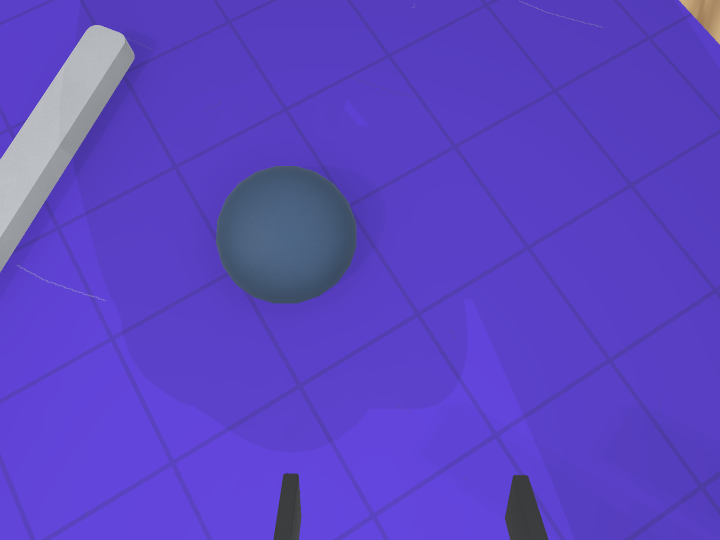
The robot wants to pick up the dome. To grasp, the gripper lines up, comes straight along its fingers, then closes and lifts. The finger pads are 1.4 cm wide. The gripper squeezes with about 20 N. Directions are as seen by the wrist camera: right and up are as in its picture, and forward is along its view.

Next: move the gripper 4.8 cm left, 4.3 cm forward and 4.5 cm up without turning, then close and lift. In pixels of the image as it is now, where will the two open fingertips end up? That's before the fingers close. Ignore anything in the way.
[153, 282] and [306, 283]

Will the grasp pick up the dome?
No
